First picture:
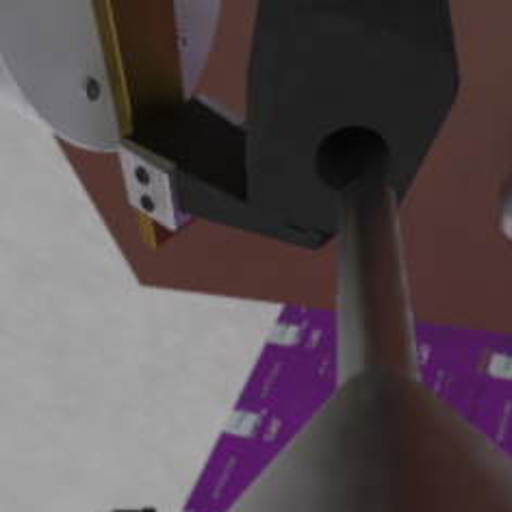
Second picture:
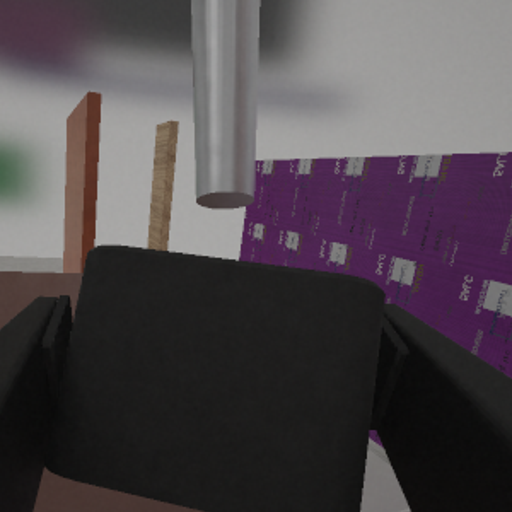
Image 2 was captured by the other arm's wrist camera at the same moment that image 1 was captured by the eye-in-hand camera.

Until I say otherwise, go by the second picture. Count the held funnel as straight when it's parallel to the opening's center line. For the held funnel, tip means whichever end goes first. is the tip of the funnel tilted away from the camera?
yes
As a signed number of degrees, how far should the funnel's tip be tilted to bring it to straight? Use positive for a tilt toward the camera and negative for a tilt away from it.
+4°
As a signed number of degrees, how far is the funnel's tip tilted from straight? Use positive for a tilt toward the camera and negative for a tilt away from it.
-4°
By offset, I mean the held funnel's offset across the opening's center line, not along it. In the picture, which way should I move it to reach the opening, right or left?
right
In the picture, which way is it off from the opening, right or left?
left
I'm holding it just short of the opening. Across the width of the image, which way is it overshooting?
To the left.
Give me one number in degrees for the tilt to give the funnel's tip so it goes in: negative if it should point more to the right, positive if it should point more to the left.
+9°
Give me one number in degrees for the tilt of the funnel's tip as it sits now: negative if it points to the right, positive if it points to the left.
-9°
